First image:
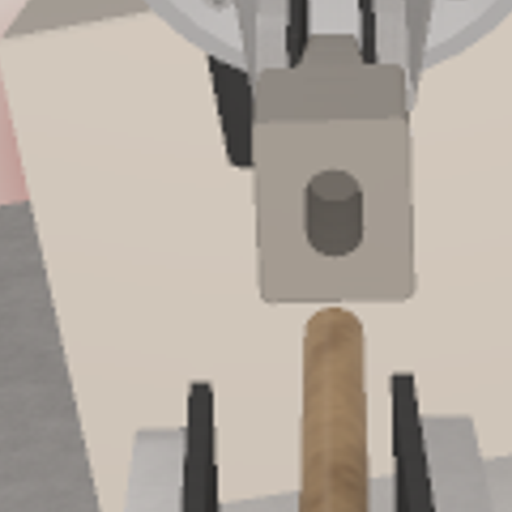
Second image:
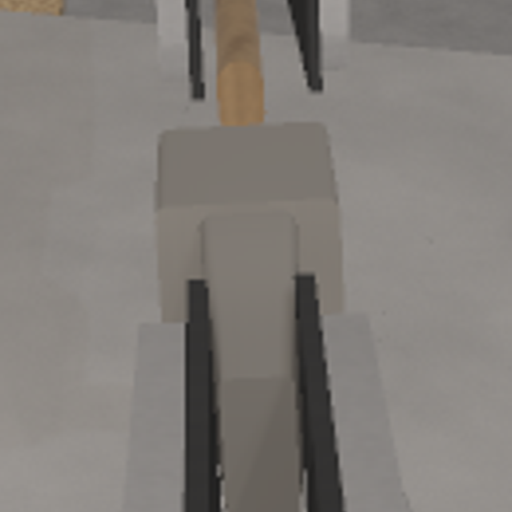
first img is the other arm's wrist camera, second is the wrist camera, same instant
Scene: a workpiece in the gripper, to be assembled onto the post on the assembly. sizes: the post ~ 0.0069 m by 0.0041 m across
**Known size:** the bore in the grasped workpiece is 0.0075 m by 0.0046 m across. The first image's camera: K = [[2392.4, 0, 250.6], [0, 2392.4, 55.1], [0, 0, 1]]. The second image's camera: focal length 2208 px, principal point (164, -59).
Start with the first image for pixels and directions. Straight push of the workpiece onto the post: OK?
Yes. It's lined up and straight, so slide it straight on.
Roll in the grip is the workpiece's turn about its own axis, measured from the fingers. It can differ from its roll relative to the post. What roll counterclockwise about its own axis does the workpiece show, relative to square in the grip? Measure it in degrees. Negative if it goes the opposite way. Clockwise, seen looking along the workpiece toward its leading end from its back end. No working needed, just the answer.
0
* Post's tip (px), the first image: (334, 354)
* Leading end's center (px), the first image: (334, 213)
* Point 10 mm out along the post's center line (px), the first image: (334, 299)
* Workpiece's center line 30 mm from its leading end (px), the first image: (334, 102)
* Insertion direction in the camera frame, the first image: [-0.03, 0.28, -0.96]
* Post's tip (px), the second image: (240, 98)
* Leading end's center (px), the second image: (247, 220)
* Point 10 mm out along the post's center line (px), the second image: (243, 138)
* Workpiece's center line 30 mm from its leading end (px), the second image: (257, 405)
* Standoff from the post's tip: 28.0 mm
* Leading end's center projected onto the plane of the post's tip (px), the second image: (240, 97)
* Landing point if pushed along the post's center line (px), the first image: (334, 352)
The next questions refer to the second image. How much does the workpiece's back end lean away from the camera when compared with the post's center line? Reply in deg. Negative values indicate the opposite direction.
0
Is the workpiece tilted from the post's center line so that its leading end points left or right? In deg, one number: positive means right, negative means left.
0
